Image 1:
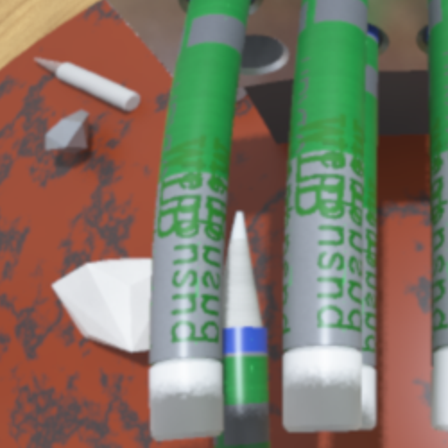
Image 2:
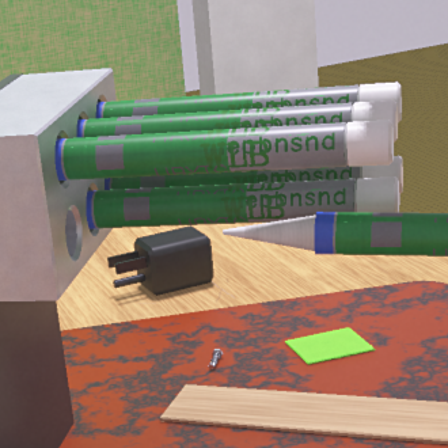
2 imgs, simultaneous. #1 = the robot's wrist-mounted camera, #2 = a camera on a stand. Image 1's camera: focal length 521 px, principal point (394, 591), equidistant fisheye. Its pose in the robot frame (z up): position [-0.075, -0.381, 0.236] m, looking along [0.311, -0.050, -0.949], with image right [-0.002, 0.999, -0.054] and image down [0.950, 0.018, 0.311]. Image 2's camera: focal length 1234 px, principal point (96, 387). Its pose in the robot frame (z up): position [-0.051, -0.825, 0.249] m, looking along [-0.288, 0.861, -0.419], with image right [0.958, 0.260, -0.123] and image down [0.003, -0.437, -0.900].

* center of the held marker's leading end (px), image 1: (239, 212)
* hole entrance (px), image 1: (252, 55)
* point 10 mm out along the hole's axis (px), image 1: (249, 80)
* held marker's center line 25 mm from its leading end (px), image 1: (238, 304)
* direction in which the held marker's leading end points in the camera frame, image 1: [0.00, -0.93, -0.36]
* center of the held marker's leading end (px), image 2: (222, 232)
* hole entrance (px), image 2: (74, 233)
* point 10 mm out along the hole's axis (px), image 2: (101, 232)
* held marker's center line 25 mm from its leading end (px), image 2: (296, 233)
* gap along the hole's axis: 0.0534 m
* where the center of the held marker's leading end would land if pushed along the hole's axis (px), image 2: (74, 237)
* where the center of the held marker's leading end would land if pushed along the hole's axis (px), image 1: (253, 58)
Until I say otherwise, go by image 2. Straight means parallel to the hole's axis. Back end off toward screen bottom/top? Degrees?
Toward screen bottom, 3°
